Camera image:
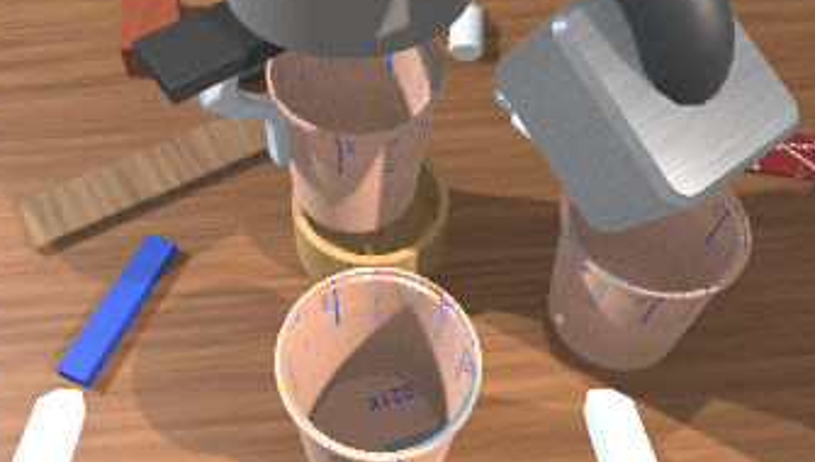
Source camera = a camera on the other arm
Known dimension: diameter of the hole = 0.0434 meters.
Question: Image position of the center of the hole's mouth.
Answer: (370, 196)
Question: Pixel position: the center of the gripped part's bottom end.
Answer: (354, 180)
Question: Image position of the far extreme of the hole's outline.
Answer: (369, 143)
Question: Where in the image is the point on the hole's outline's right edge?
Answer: (439, 196)
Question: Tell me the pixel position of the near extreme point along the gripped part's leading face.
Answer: (354, 232)
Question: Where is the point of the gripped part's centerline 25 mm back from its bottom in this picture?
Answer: (355, 129)
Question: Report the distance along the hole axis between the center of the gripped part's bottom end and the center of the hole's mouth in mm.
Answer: 1.7 mm
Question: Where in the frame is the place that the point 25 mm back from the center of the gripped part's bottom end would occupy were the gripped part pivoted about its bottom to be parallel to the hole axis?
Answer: (354, 128)
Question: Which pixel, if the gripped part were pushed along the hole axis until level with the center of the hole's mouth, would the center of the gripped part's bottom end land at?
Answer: (354, 184)
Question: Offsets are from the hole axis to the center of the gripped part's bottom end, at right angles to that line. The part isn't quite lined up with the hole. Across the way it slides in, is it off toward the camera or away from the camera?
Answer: away
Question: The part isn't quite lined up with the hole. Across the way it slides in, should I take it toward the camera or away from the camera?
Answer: toward
